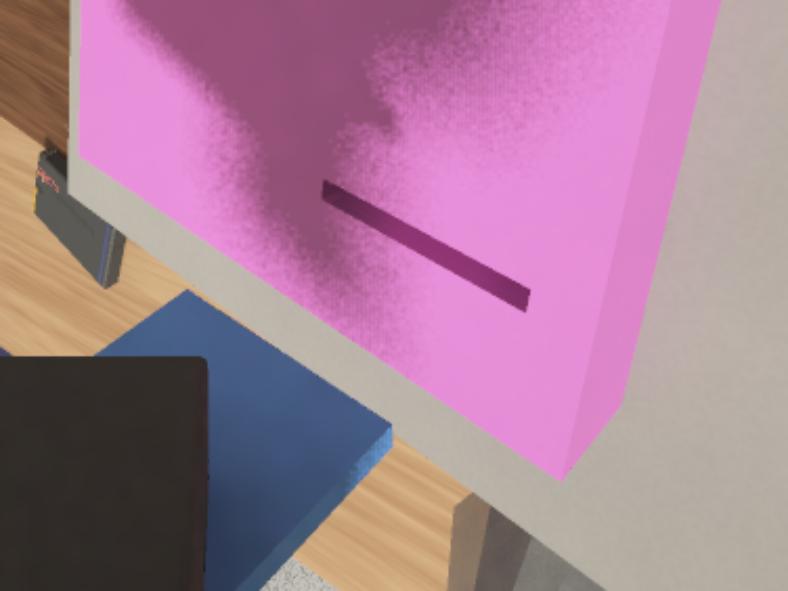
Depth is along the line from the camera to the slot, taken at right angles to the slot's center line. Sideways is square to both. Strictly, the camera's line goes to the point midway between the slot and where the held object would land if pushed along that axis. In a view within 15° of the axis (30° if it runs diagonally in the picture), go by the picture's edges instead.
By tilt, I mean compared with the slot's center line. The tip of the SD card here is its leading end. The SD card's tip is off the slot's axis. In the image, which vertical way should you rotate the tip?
Down

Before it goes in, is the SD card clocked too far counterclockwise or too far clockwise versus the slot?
counterclockwise

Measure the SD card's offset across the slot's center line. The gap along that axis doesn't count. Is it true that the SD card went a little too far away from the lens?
Yes

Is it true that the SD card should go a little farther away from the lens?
No

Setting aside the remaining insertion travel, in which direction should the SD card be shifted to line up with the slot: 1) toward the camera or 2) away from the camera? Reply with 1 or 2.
1

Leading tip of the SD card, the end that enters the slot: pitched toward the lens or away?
Toward the lens

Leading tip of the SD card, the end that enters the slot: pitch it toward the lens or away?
Away

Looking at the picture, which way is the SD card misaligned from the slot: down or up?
Down

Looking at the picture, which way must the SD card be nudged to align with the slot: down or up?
Up
